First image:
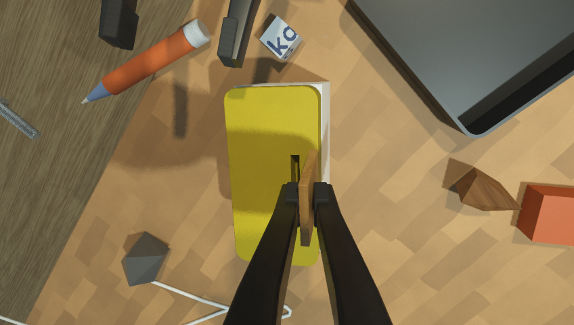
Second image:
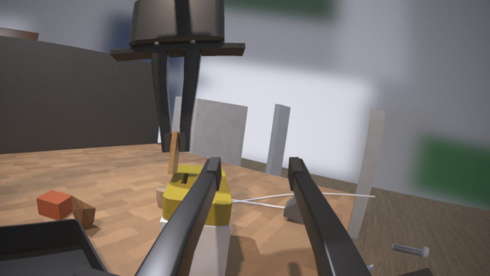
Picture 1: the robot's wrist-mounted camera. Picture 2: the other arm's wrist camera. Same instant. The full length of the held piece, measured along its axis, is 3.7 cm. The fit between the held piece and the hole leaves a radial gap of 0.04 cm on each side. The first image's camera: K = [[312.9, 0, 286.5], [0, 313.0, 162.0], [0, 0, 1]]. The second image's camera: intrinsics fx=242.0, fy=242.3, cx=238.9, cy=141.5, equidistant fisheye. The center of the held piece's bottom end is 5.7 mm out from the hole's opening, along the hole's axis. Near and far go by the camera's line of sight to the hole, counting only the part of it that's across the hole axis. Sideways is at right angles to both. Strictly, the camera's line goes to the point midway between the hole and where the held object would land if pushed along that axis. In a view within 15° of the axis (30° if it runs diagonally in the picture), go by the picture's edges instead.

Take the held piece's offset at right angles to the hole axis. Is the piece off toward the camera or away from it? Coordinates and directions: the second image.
toward

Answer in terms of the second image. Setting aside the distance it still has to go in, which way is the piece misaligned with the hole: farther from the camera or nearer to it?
Nearer

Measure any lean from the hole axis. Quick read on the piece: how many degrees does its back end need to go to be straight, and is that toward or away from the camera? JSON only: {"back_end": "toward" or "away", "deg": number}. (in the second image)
{"back_end": "toward", "deg": 11}

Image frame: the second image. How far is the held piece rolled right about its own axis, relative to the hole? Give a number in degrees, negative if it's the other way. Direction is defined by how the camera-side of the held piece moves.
-1

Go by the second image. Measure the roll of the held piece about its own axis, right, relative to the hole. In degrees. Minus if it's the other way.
-1
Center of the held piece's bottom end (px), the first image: (314, 177)
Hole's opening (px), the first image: (295, 183)
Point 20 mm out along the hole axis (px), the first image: (289, 196)
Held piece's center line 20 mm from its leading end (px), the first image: (309, 196)
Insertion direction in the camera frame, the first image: [0.20, -0.26, 0.94]
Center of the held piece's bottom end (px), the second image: (172, 172)
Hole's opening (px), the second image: (185, 178)
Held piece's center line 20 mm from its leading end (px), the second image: (175, 151)
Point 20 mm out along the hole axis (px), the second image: (187, 157)
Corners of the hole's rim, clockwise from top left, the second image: (184, 172), (189, 173), (186, 184), (180, 183)
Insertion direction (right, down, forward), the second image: [-0.13, 0.98, 0.12]
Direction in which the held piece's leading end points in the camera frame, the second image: [-0.11, 0.99, -0.08]
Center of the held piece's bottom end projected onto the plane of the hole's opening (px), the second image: (172, 178)
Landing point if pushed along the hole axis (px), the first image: (315, 174)
